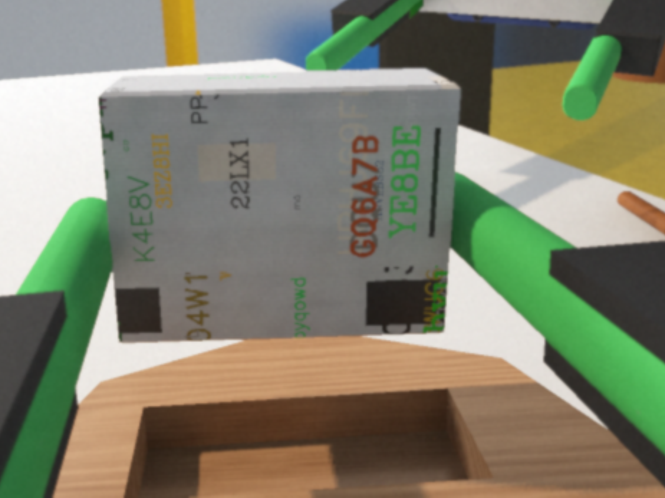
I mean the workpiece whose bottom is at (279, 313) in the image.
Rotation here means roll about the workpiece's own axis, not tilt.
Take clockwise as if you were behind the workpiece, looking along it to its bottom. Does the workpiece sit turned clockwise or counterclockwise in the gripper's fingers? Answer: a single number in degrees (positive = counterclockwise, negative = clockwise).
-4
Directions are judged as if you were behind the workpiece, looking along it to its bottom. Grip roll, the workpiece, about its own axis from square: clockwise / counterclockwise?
Clockwise
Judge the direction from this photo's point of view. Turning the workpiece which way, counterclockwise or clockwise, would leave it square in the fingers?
Counterclockwise
